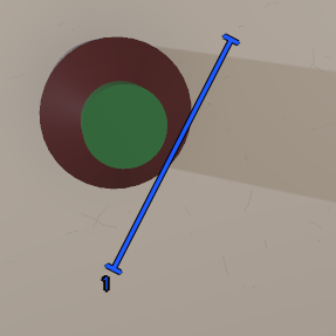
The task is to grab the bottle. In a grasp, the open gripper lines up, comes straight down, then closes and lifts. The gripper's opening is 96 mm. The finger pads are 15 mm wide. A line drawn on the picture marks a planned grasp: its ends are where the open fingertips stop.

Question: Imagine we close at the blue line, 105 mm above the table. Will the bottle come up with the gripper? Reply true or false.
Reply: false
